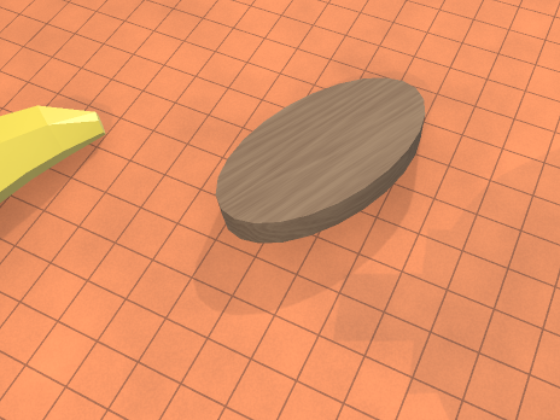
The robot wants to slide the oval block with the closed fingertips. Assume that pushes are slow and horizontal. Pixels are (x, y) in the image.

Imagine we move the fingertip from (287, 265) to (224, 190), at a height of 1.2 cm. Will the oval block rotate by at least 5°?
Yes.
